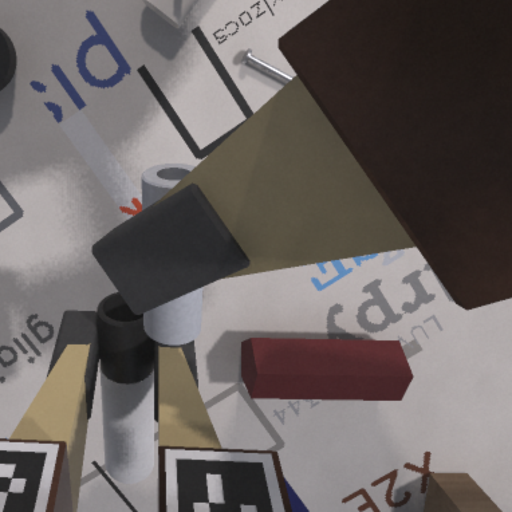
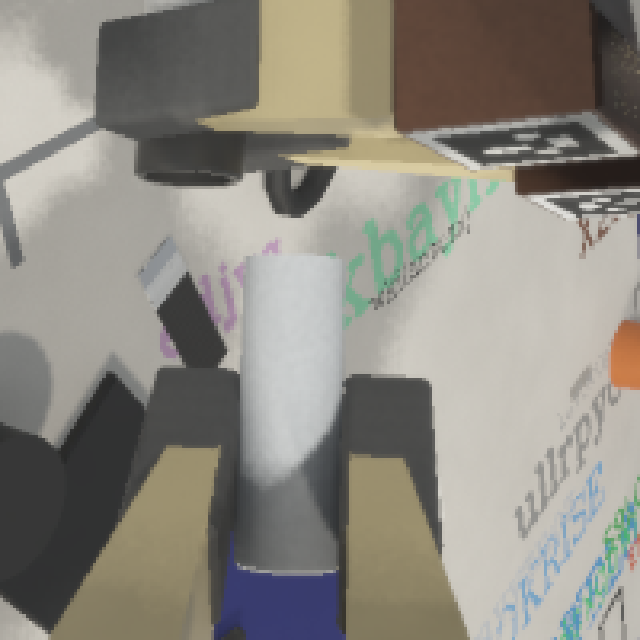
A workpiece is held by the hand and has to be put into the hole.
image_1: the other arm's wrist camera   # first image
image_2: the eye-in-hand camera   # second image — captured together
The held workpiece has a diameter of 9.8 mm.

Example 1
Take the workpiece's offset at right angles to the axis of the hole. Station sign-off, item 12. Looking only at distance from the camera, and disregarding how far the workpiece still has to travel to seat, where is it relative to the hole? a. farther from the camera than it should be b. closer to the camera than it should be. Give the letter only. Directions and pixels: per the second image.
b

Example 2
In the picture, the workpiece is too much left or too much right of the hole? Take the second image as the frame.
Too much right

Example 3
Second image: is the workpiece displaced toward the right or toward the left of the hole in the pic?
toward the right
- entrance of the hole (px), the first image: (125, 306)
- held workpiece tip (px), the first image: (172, 325)
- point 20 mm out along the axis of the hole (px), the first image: (123, 224)
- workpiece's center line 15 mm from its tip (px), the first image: (173, 249)
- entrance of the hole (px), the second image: (188, 179)
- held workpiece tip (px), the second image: (294, 259)
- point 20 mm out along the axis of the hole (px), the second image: (177, 358)
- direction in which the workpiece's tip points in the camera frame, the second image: [0.04, -0.97, 0.24]
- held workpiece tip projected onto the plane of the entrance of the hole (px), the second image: (298, 153)
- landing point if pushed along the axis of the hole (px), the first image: (171, 373)

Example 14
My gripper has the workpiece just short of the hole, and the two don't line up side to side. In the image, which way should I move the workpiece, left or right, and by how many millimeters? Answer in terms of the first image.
Left, 8.9 mm

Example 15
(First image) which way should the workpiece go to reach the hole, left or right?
left

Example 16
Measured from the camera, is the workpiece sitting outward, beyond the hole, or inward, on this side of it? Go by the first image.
Inward
